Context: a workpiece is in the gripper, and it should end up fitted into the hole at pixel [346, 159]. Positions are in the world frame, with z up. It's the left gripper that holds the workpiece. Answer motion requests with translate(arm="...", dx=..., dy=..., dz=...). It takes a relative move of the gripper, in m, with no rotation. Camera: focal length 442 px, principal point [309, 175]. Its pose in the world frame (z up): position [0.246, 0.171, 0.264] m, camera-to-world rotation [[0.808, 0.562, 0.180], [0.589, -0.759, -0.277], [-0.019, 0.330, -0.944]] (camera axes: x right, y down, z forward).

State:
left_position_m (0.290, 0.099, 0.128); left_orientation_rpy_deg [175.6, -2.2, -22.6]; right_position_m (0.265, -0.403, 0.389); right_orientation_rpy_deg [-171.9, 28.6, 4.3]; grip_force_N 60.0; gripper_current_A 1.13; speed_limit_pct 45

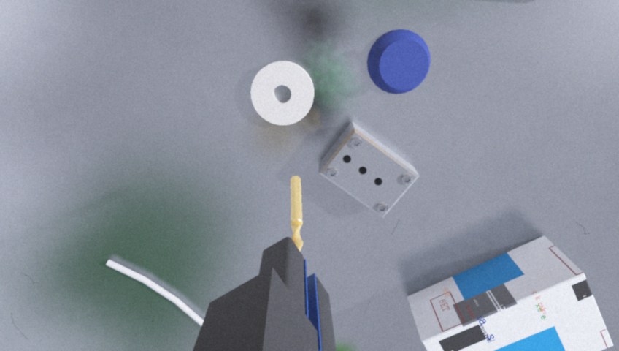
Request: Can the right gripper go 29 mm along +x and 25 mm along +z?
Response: translate(arm="right", dx=0.029, dy=0.000, dz=0.025)
